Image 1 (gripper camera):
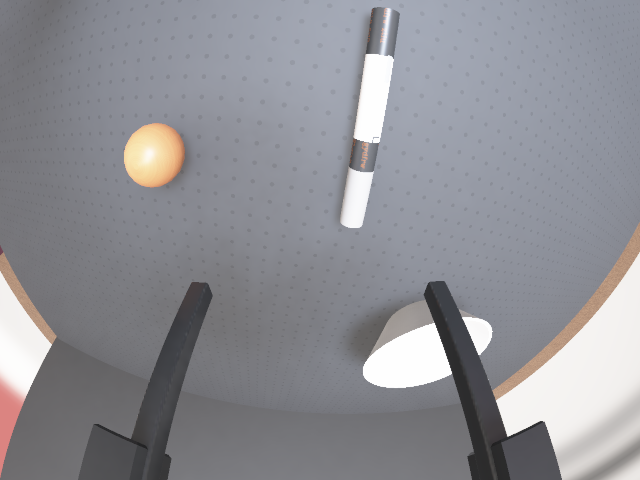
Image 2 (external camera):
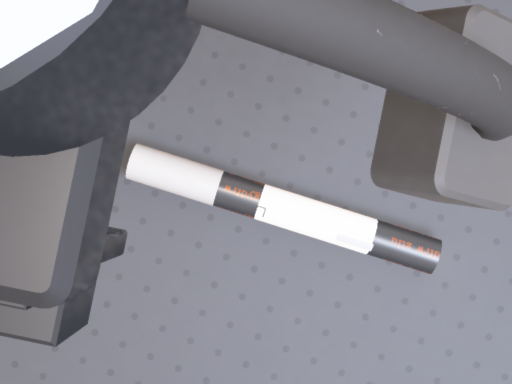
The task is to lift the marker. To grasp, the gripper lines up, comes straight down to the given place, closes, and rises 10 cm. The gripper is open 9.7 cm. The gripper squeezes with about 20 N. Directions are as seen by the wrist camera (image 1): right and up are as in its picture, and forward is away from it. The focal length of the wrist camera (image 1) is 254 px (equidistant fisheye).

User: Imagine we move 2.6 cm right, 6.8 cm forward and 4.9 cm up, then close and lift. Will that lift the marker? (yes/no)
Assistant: yes

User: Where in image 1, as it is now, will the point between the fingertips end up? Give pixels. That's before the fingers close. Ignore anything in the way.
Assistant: (355, 201)

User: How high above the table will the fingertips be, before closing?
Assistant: 0.2 cm

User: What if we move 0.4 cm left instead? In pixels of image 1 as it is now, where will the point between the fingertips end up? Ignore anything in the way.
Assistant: (308, 292)

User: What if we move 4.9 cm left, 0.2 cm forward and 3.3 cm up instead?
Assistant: (210, 216)

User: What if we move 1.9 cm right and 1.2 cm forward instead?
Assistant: (359, 287)

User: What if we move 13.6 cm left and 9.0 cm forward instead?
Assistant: (166, 265)

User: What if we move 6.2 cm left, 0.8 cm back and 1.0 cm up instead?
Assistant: (176, 268)

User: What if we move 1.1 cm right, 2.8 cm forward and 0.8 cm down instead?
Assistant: (338, 297)

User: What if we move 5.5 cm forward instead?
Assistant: (318, 275)

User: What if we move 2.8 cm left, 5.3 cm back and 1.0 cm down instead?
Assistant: (203, 370)
